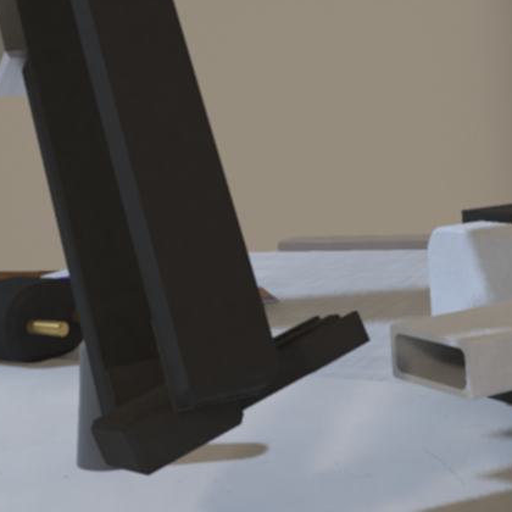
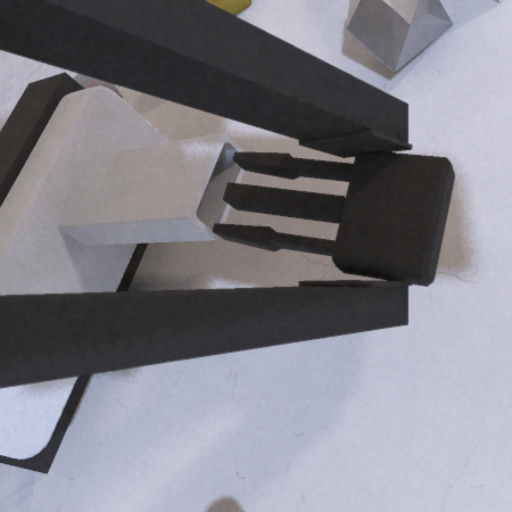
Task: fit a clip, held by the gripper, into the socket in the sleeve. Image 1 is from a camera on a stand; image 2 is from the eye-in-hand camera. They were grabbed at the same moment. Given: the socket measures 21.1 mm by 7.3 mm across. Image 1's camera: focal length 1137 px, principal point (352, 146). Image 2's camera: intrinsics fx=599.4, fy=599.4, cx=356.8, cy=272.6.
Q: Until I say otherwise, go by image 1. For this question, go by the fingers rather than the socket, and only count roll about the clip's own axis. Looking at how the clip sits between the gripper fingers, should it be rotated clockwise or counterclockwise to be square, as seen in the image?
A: Counterclockwise

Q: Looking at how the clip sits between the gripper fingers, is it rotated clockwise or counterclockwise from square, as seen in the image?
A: Clockwise

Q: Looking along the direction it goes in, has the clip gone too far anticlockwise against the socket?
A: Yes

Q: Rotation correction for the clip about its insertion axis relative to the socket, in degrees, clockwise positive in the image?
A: +12

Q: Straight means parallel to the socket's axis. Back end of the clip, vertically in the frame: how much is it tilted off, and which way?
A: 15°, down

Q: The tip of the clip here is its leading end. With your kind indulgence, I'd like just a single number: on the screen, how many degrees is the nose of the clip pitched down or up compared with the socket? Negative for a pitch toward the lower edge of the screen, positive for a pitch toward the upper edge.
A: +15°

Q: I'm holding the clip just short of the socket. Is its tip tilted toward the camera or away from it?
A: Toward the camera.

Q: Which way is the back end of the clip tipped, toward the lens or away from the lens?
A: Away from the lens

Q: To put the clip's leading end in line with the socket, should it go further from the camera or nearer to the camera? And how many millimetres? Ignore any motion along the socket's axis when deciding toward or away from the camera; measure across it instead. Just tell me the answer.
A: 6.4 mm nearer

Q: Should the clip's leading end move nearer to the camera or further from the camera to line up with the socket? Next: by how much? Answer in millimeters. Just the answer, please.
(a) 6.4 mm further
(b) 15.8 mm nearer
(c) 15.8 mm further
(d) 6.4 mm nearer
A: d
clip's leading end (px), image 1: (341, 328)
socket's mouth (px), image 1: (429, 360)
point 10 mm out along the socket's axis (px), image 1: (382, 370)
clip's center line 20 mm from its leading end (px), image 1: (246, 378)
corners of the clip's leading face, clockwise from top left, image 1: (314, 315), (357, 310), (370, 341), (327, 344)
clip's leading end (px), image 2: (230, 196)
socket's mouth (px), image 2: (220, 185)
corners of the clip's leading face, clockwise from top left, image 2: (234, 151), (247, 162), (225, 240), (212, 231)
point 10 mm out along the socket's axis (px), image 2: (253, 182)
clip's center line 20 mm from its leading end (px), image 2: (318, 207)
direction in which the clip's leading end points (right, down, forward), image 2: [-0.94, -0.15, 0.31]
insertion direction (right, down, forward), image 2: [-0.84, 0.00, 0.54]
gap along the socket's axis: 12.6 mm
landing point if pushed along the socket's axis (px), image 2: (188, 200)
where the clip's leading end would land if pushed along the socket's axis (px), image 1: (399, 316)
